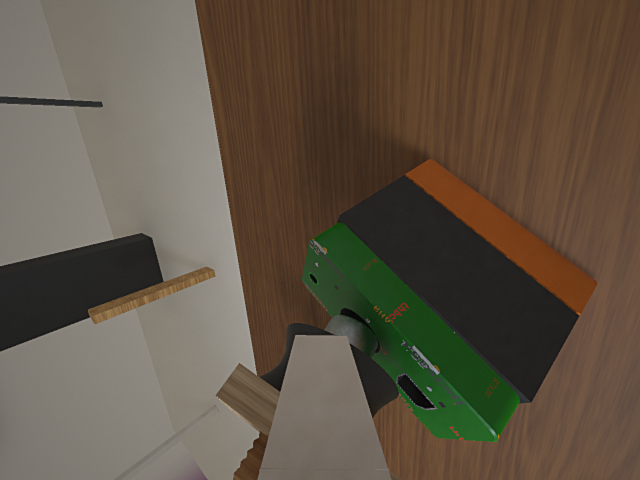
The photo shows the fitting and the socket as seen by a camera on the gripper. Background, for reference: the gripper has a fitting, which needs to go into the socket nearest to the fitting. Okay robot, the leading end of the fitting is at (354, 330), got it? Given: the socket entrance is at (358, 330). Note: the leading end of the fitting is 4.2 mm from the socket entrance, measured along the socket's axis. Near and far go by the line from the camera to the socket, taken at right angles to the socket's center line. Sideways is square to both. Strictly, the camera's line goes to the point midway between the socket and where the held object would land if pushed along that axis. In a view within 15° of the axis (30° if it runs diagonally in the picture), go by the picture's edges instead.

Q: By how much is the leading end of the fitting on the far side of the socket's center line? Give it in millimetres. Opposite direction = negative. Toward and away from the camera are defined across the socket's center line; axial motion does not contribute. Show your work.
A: Tip at (354, 330), socket at (358, 330)
Gap along the axis ≈ 4.2 mm
Pushed straight in, it lands at (361, 324)
Its miss has a component of 5.3 px toward the camera
Scale that way ≈ 0.86 px/mm
Offset = 5.3 / 0.86 = 6.2 mm
So: -6.2

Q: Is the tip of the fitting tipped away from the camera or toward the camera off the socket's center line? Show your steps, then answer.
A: Tip at (354, 330)
10 mm back along its center line: (343, 351)
If it were straight, that would be at (337, 346)
The difference has a component of 0.4 px toward the camera
At about 0.72 px/mm, that's 0.4 / 0.72 = 0.6 mm
Its back end leans asin(0.6 / 10) = 3° that way, so its tip points away from the camera
So: away

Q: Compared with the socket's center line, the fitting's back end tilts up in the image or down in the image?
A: down

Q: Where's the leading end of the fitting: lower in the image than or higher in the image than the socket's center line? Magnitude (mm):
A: higher, 1.2 mm
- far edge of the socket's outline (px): (352, 336)
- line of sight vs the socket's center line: 68°
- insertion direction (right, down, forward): [0.75, -0.49, 0.45]
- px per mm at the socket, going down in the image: 2.3
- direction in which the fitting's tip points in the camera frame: [0.50, -0.65, 0.57]
